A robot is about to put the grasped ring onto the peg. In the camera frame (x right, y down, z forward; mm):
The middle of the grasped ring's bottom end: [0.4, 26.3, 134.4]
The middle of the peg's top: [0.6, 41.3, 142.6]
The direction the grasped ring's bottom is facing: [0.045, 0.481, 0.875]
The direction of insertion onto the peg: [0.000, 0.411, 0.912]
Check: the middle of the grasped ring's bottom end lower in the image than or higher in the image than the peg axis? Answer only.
Higher

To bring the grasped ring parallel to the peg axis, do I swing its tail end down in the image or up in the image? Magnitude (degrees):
Down, 5°

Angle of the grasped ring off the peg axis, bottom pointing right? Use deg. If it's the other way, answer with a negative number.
3
